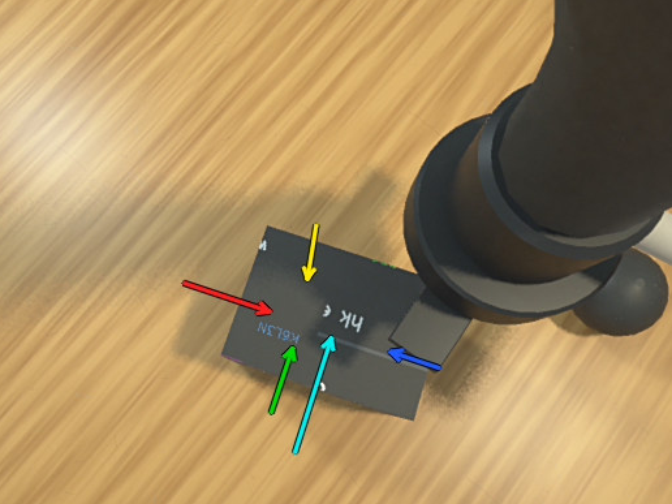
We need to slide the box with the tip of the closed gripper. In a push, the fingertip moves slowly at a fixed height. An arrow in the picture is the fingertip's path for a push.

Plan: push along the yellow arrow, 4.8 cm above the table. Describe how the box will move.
It slides, and turns counterclockwise by about 15° (seen from above).
